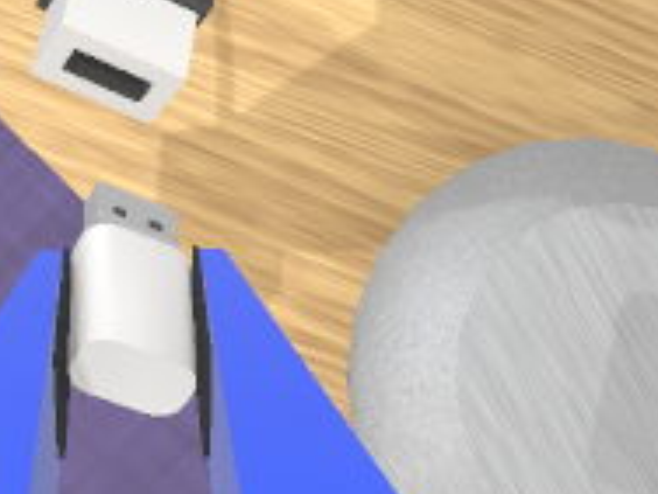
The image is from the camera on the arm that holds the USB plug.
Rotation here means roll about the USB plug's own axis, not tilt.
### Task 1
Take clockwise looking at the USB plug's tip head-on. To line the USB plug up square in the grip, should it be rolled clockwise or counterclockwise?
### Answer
clockwise

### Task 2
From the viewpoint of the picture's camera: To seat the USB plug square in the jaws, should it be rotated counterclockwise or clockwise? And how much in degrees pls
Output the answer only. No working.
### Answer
counterclockwise, 26.1°

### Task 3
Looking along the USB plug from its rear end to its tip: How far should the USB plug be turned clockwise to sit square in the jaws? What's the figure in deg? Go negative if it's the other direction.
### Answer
-26.1

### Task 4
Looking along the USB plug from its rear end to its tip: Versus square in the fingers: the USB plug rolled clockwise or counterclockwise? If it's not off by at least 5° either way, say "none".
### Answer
clockwise
